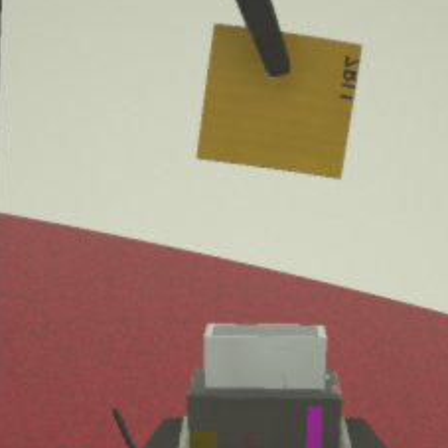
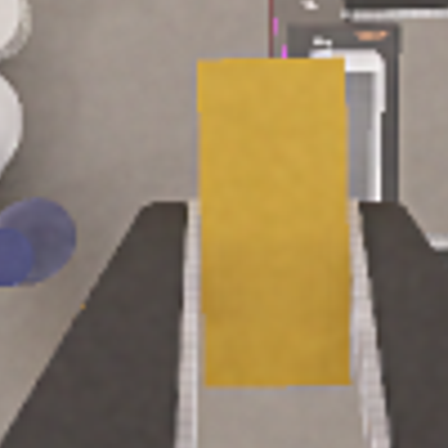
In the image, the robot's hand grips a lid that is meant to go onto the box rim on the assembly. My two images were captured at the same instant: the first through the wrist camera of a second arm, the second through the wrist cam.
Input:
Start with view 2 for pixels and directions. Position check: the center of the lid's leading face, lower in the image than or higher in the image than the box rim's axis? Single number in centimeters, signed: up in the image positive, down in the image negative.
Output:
0.01
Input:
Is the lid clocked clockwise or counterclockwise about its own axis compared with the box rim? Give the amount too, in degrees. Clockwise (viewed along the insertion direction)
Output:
counterclockwise, 1°
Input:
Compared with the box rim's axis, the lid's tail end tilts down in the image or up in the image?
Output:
up
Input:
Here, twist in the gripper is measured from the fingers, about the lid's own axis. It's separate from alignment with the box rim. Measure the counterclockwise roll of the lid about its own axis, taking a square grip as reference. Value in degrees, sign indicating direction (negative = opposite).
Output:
1
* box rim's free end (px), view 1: (265, 330)
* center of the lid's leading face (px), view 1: (268, 166)
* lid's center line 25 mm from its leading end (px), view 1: (287, 36)
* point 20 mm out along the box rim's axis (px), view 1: (266, 222)
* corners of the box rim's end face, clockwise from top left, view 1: (207, 323), (323, 325), (326, 338), (204, 336)
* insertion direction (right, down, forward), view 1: [0.00, 0.92, 0.39]
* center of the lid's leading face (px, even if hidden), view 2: (268, 204)
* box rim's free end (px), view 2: (348, 155)
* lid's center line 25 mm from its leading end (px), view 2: (274, 223)
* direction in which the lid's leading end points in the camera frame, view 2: [0.01, -0.02, 1.00]
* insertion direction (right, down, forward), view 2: [0.01, -0.15, 0.99]
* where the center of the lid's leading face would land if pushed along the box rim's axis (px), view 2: (263, 154)
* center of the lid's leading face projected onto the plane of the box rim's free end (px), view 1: (266, 315)
